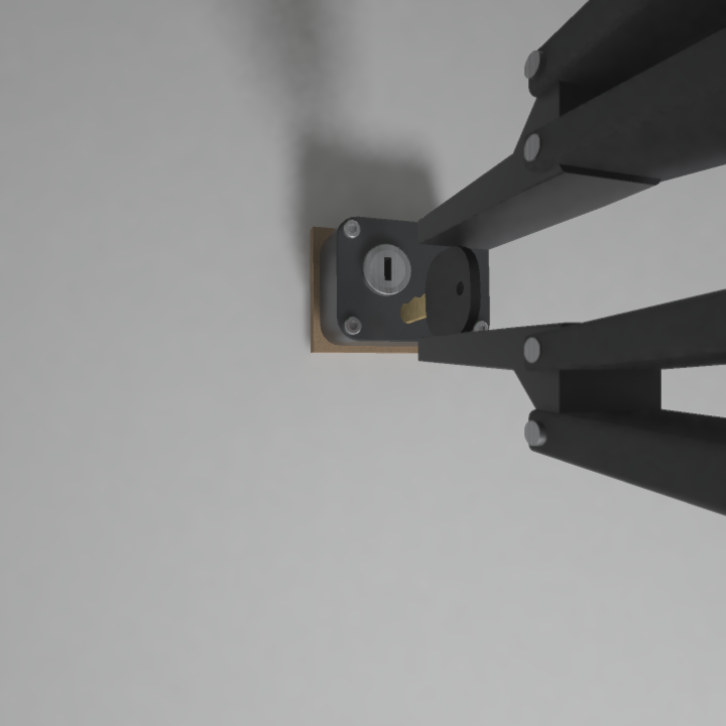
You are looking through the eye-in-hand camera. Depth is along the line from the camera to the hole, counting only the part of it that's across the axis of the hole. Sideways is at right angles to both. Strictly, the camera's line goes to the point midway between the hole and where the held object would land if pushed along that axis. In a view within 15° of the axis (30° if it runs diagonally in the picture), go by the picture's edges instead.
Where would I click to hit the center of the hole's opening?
[388, 268]
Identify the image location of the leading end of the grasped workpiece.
[403, 313]
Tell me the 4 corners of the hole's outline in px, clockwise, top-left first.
[384, 256], [391, 257], [391, 280], [384, 280]
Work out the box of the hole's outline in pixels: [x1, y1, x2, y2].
[384, 256, 391, 280]
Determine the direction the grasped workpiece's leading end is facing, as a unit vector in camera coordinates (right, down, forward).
[-0.35, 0.07, 0.93]
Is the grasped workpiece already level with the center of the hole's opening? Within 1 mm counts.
no
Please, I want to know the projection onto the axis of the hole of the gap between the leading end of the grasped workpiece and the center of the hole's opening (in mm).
7.2 mm
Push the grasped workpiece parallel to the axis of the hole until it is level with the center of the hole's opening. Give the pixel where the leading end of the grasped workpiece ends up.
[395, 315]
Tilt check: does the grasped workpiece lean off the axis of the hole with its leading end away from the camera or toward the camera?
toward
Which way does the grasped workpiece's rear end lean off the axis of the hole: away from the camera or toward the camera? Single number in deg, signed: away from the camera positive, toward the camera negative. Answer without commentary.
3
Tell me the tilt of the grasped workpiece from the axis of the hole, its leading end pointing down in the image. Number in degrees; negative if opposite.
1
